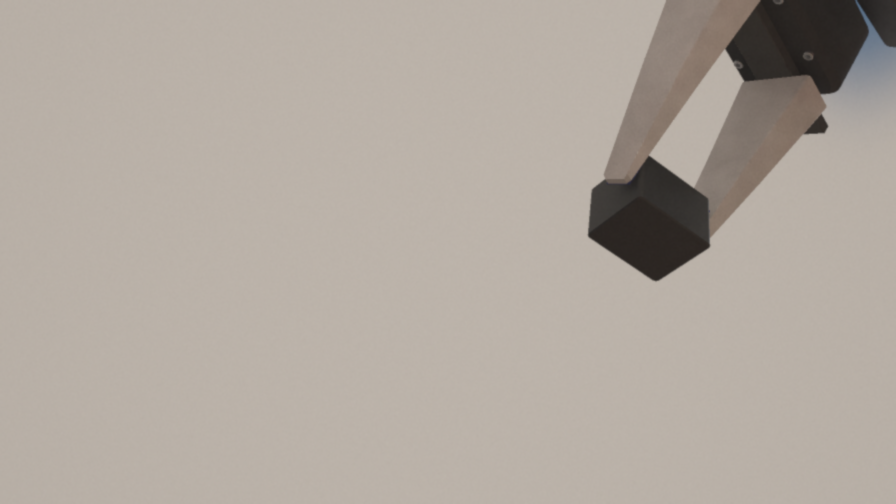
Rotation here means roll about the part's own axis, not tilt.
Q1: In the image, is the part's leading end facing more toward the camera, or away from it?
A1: toward
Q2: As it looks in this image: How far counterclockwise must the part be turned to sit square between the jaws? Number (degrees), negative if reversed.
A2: -18
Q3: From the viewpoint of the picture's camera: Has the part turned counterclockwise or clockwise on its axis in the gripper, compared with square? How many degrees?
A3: 18 degrees counterclockwise
